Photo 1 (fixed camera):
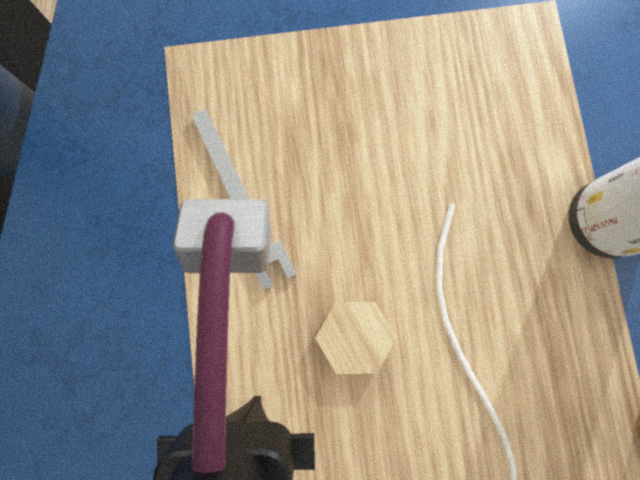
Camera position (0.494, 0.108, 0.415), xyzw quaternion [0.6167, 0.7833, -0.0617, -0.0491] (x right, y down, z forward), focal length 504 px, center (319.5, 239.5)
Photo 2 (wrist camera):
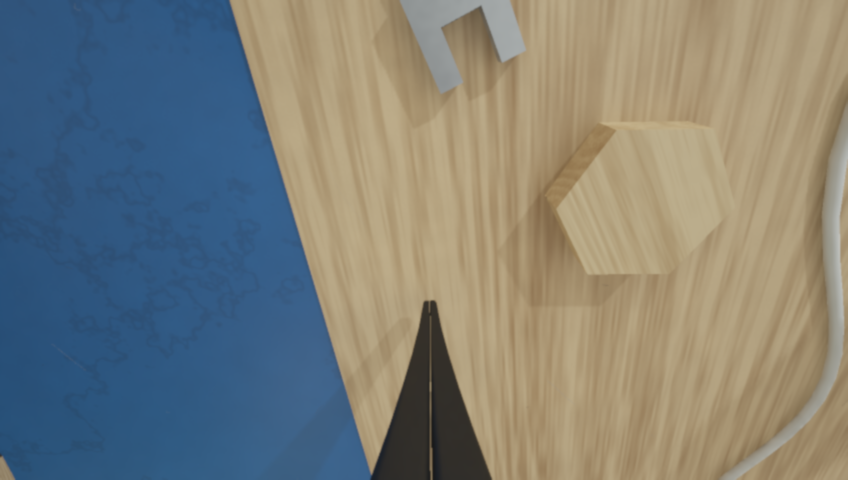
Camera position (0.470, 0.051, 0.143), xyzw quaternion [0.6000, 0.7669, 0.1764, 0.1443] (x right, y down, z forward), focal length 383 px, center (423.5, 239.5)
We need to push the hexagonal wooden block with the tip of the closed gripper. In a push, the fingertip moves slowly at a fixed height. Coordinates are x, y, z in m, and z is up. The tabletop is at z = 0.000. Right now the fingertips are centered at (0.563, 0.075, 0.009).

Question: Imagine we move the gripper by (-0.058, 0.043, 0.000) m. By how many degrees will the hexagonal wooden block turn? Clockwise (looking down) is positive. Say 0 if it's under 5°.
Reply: 10

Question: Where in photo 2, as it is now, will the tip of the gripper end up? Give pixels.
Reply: (580, 203)

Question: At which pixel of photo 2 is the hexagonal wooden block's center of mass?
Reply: (635, 200)
